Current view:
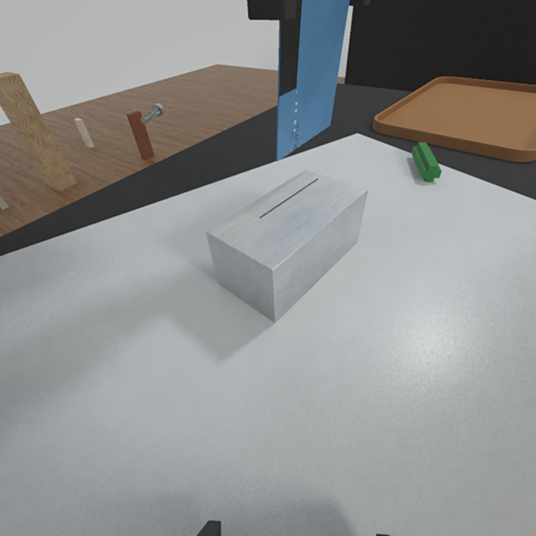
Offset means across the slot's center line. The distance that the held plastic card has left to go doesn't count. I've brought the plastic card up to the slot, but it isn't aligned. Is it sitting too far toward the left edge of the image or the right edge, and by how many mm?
The right edge, 7.3 mm

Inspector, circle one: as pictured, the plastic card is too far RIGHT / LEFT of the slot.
Right

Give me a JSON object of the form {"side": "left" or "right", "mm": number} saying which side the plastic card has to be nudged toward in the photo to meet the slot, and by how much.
{"side": "left", "mm": 7.3}

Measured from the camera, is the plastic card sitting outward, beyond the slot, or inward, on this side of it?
Outward

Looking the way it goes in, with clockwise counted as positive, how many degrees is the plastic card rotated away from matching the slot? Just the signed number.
-3

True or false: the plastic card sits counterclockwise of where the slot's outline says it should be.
True.

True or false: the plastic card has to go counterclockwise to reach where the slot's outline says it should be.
False.

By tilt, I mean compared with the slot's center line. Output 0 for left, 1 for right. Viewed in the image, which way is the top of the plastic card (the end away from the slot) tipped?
1

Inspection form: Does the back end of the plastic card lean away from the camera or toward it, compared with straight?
The back end leans 5° toward the camera.
